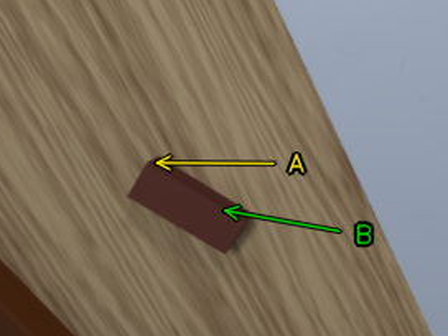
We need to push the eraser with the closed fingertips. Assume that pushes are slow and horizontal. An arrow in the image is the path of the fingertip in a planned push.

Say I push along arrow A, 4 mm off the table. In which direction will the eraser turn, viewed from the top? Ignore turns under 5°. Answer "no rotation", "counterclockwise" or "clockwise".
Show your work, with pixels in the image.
The push goes from [274, 163] to [157, 162].
In the image, it goes mostly left.
The center of mass is at [191, 205].
The push's line passes above the center of mass.
Pushing left, above the center of mass, turns it counterclockwise.
Answer: counterclockwise
